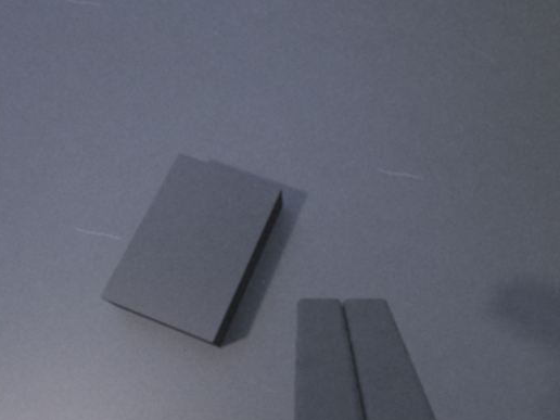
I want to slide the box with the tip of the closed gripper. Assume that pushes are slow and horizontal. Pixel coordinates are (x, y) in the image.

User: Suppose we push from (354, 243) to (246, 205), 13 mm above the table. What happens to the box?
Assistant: It slides, and turns counterclockwise by about 25° (seen from above).

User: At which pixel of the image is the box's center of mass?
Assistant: (199, 247)
